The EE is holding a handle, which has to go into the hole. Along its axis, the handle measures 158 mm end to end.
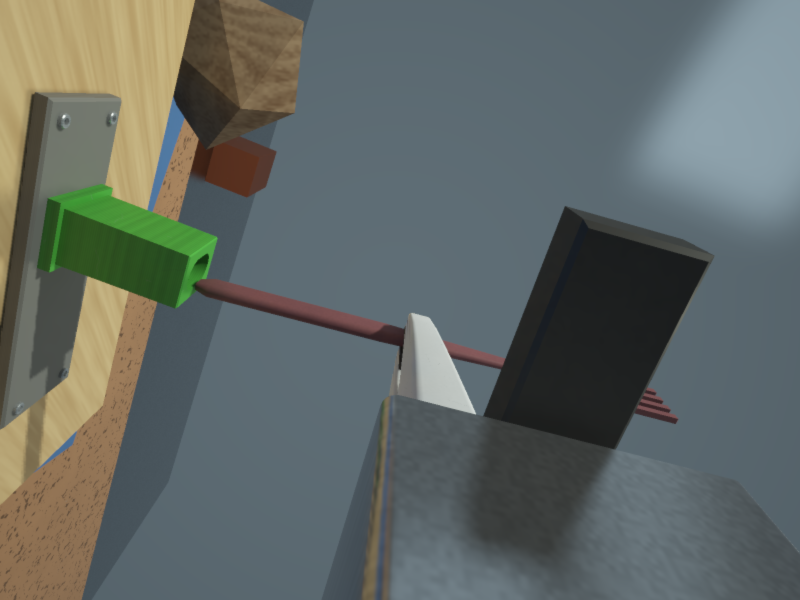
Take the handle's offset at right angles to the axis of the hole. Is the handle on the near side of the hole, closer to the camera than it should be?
No
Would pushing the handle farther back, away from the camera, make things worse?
Yes
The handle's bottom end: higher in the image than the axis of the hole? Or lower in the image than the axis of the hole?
Lower
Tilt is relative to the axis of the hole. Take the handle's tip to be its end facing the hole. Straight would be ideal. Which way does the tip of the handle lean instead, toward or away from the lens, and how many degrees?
Away from the lens, 2°
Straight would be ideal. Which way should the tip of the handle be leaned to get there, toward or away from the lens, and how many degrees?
Toward the lens, 2°
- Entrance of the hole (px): (198, 271)
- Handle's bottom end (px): (198, 284)
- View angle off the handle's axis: 74°
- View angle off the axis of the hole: 76°
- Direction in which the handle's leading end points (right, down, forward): [-0.96, -0.26, -0.07]
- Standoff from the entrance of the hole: 1 mm
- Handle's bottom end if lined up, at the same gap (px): (199, 272)
